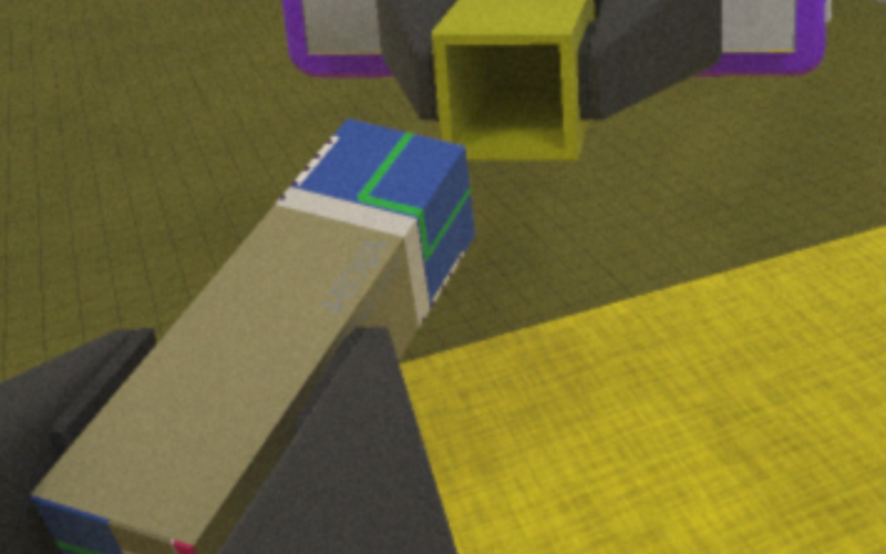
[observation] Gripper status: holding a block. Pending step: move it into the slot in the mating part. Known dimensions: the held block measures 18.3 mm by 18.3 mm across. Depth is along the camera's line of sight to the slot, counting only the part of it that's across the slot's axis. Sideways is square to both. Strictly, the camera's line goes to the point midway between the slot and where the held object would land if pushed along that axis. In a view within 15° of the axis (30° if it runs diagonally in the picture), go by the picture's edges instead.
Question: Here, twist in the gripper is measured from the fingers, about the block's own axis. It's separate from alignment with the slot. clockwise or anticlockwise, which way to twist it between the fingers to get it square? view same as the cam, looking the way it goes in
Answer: anticlockwise

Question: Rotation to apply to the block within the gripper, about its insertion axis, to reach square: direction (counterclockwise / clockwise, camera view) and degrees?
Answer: counterclockwise, 4°

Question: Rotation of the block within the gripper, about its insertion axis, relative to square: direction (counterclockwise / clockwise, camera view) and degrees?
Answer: clockwise, 4°

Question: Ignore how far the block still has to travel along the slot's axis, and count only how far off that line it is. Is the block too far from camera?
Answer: Yes

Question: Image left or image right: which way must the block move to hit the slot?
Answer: Image right

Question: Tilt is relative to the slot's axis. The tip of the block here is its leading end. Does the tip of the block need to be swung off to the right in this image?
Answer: No.

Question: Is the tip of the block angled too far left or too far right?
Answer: Too far right

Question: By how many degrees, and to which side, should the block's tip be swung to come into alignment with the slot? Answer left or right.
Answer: 4 degrees, left

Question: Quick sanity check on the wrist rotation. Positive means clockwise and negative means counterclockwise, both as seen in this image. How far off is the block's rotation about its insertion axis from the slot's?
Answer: 6°

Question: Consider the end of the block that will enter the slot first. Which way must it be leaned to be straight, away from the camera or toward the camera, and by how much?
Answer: Away from the camera, 23°

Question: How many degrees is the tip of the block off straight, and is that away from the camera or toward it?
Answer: 23°, toward the camera

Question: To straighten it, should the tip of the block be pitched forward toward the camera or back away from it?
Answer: The tip should be pitched back away from the camera.
